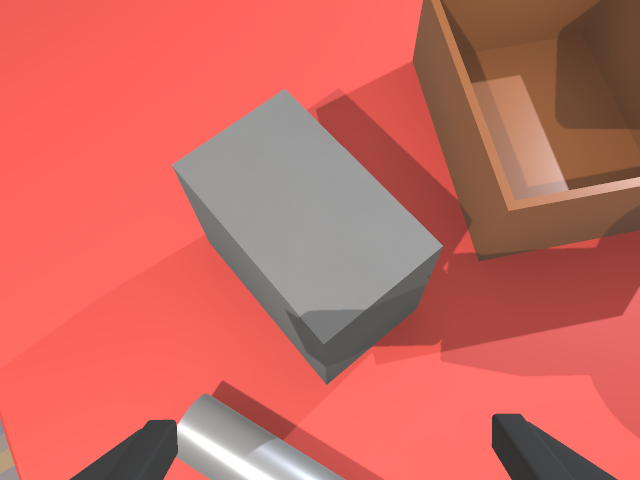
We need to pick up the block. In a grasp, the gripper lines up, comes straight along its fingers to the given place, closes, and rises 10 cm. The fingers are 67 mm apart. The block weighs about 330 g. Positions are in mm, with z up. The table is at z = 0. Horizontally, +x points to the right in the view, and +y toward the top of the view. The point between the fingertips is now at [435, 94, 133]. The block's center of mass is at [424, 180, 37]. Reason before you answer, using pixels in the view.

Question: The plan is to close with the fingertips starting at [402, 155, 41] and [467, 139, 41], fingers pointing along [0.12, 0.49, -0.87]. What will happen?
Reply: Open fingertips: [250, 299] and [416, 336]
Their height above the table: 41 mm
Way in: clear.
The fingers overlap it by 38 mm from their tips.
They meet a corner or a slope.
That's too steep for friction to hold.
Answer: It slips out as the fingers close.
